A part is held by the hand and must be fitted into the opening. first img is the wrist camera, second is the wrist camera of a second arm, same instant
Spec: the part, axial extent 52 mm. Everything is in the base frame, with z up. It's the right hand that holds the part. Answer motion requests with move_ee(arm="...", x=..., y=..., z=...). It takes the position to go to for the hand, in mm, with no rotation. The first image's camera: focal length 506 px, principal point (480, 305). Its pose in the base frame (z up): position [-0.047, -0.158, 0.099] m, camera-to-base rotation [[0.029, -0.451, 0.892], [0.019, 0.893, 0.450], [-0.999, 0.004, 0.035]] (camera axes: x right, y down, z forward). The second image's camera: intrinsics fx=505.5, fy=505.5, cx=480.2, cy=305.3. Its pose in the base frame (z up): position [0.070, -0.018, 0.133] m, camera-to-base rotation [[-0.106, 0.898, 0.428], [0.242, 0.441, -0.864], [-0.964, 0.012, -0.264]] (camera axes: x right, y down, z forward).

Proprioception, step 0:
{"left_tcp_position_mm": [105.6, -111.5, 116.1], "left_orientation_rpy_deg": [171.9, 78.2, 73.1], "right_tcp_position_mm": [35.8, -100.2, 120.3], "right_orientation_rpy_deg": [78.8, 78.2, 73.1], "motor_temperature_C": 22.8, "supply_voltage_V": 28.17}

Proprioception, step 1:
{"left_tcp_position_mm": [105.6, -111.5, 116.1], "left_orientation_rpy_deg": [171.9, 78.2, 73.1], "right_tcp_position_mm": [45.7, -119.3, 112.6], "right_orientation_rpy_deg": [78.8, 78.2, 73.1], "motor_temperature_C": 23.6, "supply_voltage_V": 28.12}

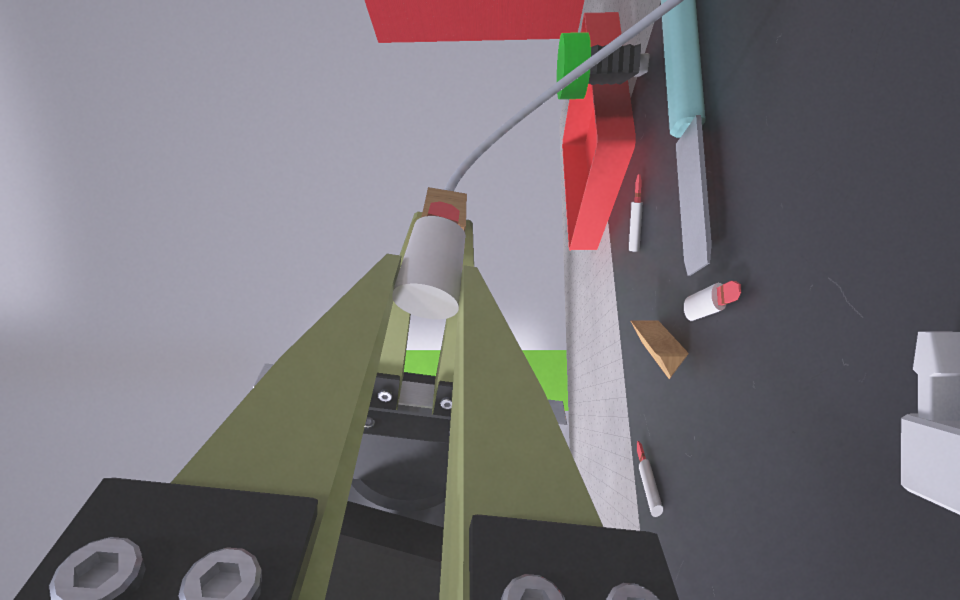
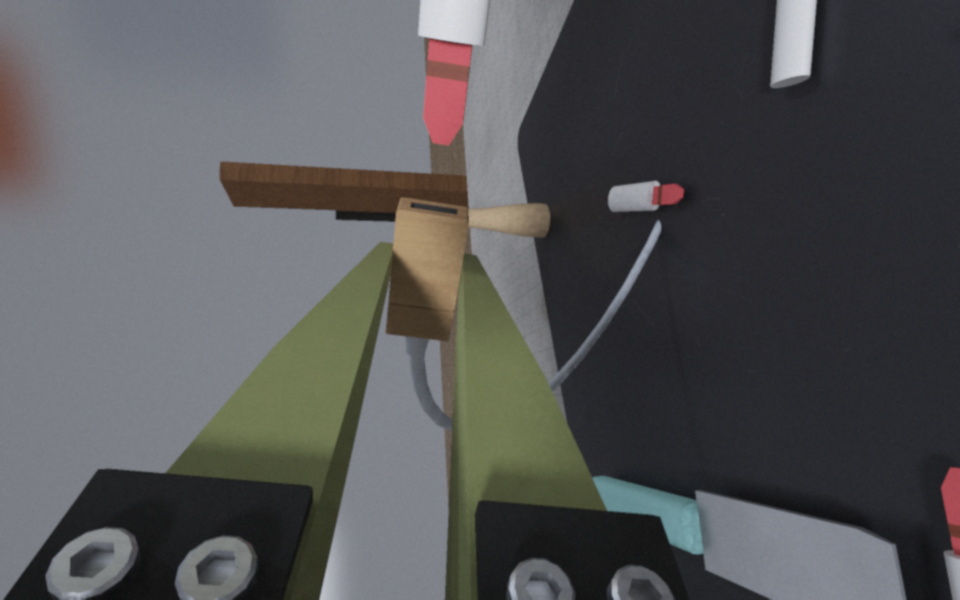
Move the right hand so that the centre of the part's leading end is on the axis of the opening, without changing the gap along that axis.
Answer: move_ee(arm="right", x=46.9, y=-106.7, z=114.9)
